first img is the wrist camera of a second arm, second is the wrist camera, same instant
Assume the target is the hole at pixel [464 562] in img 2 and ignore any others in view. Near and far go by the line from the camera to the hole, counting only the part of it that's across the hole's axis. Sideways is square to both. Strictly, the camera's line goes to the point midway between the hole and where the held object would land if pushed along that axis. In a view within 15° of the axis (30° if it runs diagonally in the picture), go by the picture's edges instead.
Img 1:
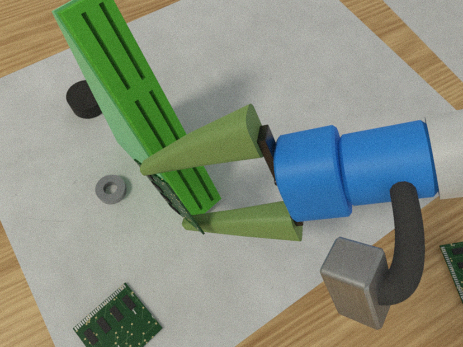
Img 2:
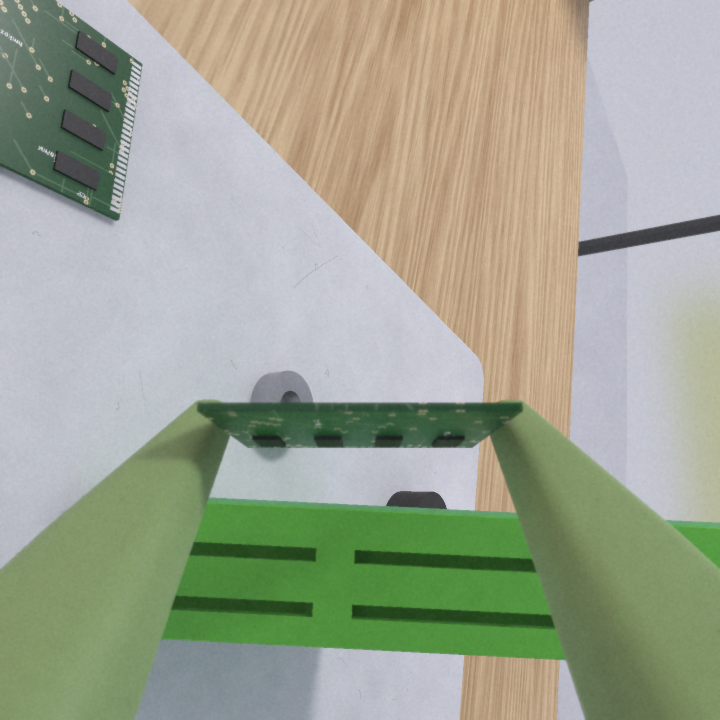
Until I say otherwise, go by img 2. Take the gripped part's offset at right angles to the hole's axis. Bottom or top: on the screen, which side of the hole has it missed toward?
top
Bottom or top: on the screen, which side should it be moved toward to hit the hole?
bottom
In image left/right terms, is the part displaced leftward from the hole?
Yes
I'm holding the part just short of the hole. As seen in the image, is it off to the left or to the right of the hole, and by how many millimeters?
To the left, 28.8 mm
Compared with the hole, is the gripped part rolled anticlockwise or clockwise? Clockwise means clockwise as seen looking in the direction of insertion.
anticlockwise
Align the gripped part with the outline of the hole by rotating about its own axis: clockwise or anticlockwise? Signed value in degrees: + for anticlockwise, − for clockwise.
-3
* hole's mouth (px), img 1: [154, 130]
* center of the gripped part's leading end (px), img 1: [153, 183]
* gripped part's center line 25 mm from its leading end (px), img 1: [167, 195]
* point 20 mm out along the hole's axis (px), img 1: [165, 136]
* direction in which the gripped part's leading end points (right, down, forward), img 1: [-0.59, -0.33, 0.73]
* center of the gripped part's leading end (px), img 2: [360, 445]
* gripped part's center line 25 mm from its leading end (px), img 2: [360, 431]
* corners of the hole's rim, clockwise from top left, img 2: [354, 549], [574, 560], [574, 574], [354, 563]
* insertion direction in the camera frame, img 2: [0.00, 0.25, 0.97]
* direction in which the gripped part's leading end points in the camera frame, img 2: [0.00, 0.25, 0.97]
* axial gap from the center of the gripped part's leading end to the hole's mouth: 16.9 mm
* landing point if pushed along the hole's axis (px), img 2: [360, 452]
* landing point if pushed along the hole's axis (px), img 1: [144, 176]
